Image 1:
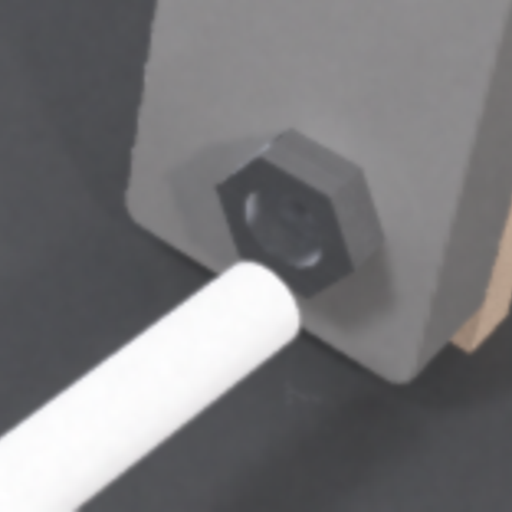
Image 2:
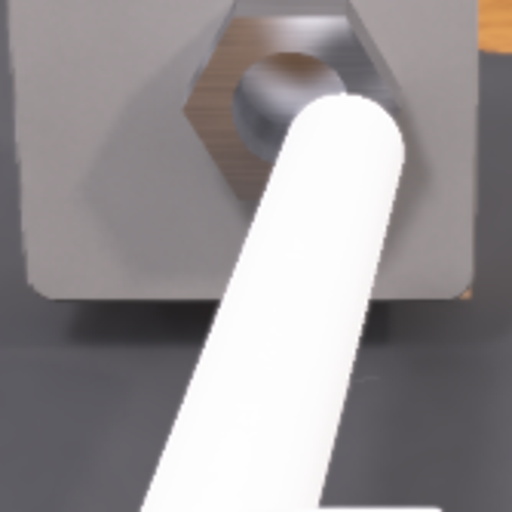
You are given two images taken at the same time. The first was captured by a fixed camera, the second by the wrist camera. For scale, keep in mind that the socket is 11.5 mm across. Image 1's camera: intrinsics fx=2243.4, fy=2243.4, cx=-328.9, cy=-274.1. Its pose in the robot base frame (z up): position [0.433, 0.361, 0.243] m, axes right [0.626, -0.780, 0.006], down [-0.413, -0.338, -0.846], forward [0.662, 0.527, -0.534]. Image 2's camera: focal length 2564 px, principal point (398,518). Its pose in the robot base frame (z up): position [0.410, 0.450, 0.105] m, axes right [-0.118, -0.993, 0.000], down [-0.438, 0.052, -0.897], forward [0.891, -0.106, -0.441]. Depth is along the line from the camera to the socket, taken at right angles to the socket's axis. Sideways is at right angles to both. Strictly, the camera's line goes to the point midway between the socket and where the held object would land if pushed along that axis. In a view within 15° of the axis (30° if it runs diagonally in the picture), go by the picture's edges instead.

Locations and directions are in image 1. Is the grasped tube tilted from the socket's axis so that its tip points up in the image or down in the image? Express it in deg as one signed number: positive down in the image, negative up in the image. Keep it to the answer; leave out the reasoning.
4
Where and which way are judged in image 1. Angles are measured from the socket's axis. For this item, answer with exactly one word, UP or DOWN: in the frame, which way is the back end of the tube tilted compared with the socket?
UP
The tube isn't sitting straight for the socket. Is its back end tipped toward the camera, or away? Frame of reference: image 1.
Away
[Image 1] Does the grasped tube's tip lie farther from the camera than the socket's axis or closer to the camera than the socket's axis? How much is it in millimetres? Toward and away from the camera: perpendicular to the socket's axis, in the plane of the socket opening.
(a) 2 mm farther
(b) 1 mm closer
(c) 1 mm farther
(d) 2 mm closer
d
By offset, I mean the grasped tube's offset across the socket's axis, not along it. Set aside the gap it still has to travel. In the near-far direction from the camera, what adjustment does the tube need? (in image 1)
Move it farther from the camera.
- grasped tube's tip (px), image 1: (262,303)
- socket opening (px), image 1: (283,227)
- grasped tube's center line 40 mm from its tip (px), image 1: (48,466)
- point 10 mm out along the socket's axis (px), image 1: (240,266)
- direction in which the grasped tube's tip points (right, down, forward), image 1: [0.77, -0.33, 0.55]
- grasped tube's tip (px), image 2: (344,152)
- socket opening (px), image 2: (291,110)
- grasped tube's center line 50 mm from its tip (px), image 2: (279,358)
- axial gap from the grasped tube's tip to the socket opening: 13 mm
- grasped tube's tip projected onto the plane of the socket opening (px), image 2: (347,108)
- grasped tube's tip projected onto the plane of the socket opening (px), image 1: (319,248)
